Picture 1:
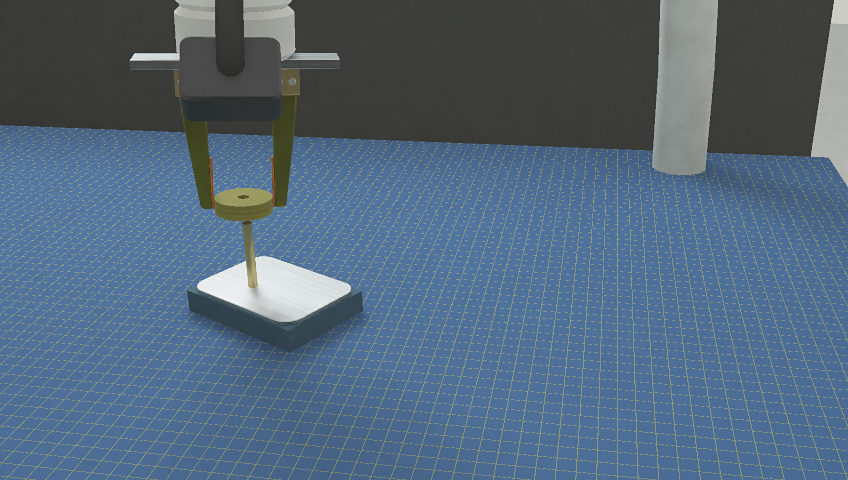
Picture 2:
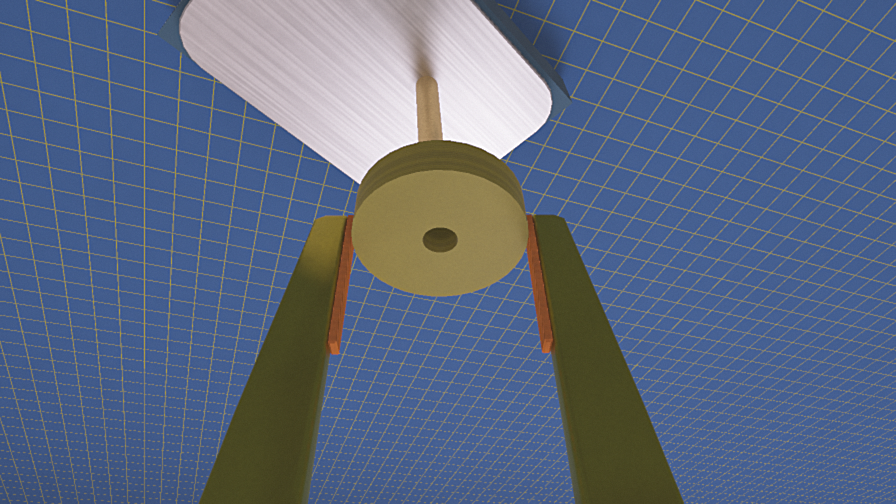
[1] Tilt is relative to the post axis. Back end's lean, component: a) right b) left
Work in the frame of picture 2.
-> b
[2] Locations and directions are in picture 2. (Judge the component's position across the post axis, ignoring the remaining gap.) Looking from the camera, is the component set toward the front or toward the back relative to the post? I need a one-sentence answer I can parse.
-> It is set toward the back.
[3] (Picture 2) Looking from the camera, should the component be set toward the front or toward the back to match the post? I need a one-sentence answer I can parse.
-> It should be set toward the front.
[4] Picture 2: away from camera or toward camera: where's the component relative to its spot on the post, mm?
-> away from camera, 1.1 mm
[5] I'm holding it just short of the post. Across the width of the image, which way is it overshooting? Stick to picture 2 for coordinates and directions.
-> To the right.
